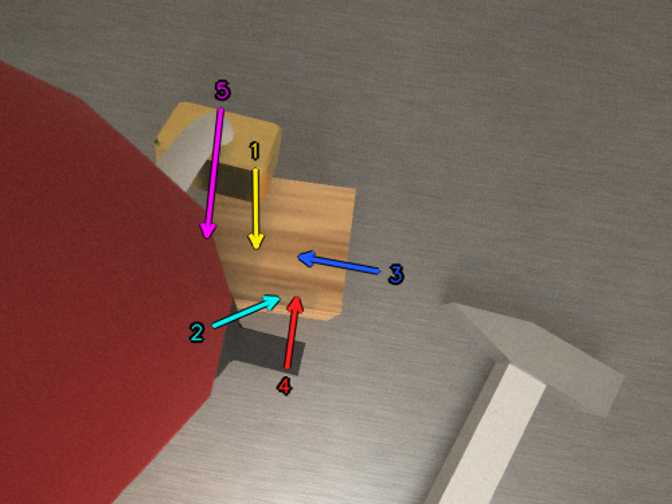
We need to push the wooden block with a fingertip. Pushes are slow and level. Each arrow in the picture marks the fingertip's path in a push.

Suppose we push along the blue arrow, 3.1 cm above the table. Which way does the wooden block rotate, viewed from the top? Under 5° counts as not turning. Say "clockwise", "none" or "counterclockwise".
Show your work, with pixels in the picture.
The push goes from [377, 271] to [300, 257].
In the picture, it goes mostly left.
The center of mass is at [275, 253].
The push's line passes through the center of mass.
Pushing left, through the center of mass, slides it with almost no turn.
Answer: none
